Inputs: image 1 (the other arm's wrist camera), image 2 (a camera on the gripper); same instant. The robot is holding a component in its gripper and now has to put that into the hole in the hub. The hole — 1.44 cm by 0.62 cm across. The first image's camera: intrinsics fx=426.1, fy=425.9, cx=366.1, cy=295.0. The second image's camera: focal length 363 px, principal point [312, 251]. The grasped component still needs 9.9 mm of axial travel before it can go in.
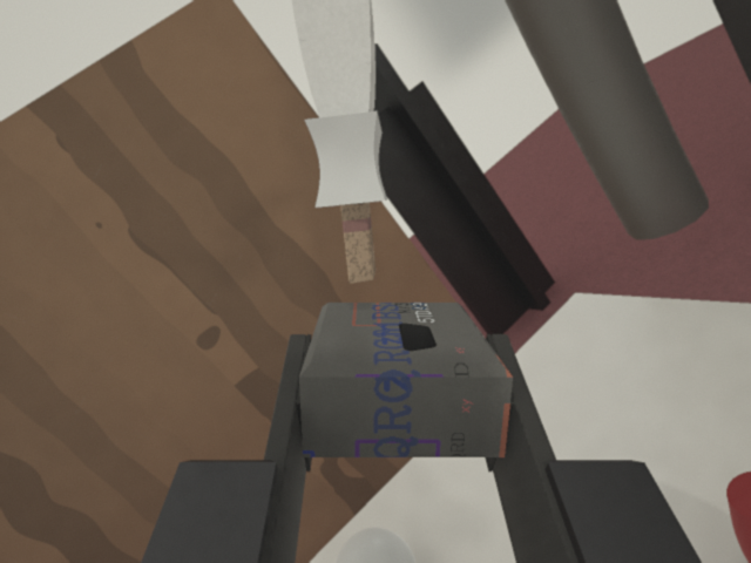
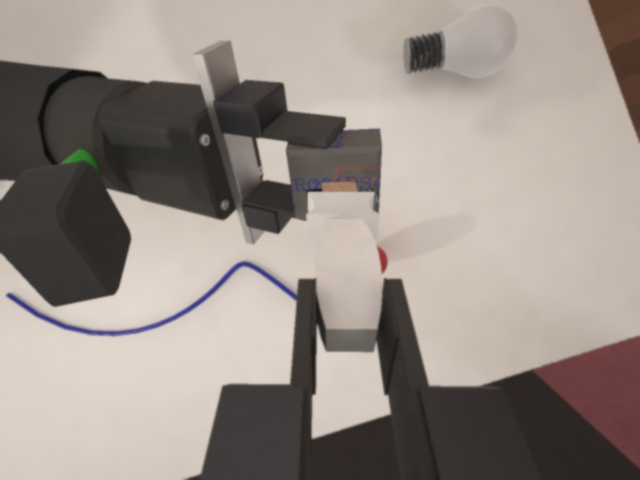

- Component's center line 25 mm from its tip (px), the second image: [341, 223]
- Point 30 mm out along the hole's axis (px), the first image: [422, 172]
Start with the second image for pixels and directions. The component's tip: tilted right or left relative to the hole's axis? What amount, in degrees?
3° left
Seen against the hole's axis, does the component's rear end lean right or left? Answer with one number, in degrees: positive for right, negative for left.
3
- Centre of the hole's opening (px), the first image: [417, 335]
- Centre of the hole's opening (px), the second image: [323, 195]
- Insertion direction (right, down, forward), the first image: [0.00, 0.96, 0.28]
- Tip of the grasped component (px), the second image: [339, 187]
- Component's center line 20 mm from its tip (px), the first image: [353, 173]
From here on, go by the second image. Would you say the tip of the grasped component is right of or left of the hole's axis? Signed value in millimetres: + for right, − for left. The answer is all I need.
5.9
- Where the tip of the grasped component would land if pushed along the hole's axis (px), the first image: [363, 323]
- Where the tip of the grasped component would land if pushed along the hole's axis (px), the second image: [339, 173]
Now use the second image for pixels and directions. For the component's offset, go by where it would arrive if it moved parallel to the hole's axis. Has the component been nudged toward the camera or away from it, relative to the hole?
Toward it
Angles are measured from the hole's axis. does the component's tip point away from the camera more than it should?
yes
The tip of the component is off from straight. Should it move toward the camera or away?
toward
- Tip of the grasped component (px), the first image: [363, 276]
